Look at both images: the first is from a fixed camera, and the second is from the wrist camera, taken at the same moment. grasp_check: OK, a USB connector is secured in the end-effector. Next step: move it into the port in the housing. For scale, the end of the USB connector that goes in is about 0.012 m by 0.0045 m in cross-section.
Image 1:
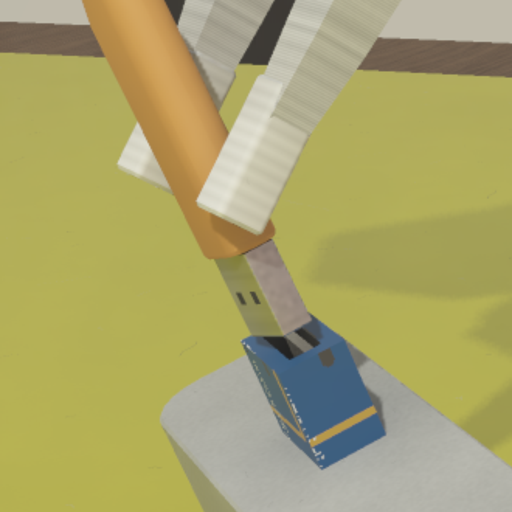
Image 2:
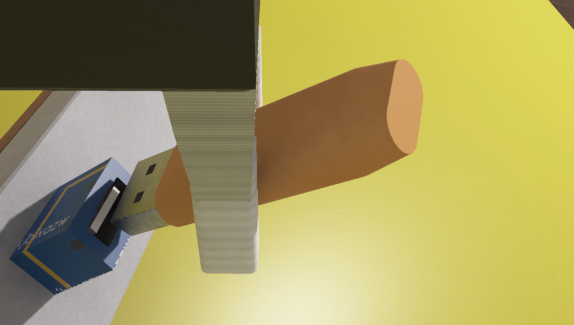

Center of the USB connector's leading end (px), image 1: (282,329)
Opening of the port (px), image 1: (291,340)
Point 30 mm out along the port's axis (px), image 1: (199,137)
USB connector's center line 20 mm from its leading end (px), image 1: (214,190)
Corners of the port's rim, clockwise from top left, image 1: (261,336), (293,320), (321,343), (289,360)
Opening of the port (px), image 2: (112,210)
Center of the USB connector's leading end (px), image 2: (134,198)
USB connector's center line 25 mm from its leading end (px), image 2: (241,161)
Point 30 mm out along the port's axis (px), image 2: (256,138)
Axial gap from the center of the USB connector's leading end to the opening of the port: 3 mm
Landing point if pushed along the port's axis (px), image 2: (122,204)
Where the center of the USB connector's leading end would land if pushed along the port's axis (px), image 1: (290,348)

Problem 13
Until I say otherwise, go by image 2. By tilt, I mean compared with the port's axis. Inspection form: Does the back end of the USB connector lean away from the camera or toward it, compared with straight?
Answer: The back end leans 10° toward the camera.

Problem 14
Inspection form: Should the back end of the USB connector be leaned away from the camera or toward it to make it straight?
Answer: The back end should be leaned 10° away from the camera.

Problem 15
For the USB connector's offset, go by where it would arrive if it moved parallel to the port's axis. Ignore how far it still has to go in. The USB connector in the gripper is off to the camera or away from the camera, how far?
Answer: Away from the camera, 3 mm.

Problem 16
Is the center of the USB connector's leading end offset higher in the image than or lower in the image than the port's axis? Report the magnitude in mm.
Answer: 0 mm

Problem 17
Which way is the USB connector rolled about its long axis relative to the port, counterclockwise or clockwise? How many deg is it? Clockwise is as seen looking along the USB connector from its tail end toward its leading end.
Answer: 9° counterclockwise

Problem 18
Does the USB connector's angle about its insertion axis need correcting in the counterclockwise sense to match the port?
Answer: No.

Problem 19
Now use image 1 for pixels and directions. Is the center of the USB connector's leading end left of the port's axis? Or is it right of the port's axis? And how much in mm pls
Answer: 1 mm left

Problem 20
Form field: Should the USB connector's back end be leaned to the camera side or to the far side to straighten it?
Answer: The back end should be leaned 11° to the camera side.

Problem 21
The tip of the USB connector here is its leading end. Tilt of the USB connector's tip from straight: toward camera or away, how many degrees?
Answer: Toward, 11°
